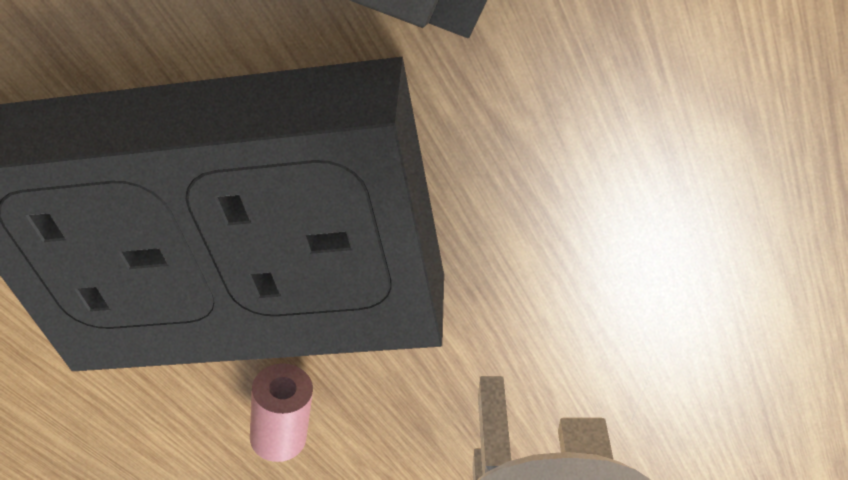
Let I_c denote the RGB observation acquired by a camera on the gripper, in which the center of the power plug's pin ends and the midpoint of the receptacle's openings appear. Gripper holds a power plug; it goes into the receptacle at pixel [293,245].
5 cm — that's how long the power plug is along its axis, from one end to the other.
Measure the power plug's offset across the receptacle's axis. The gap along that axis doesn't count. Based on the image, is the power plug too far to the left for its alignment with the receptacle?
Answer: No
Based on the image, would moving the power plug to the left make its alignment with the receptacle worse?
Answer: No
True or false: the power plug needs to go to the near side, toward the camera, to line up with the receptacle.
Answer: True
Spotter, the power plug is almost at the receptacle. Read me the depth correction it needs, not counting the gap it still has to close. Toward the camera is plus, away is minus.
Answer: +5.2 mm
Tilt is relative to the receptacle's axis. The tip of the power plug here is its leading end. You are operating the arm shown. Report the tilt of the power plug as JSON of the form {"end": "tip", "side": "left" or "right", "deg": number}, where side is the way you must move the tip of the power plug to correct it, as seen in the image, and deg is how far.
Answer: {"end": "tip", "side": "right", "deg": 2}
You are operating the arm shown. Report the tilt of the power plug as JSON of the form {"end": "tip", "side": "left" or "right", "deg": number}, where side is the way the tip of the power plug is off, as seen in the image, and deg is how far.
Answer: {"end": "tip", "side": "left", "deg": 2}
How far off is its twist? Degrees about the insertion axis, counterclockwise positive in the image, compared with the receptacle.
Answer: -9
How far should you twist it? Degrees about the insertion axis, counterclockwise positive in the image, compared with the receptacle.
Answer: +9
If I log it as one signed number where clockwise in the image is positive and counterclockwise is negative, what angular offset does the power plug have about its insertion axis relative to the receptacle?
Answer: 9°
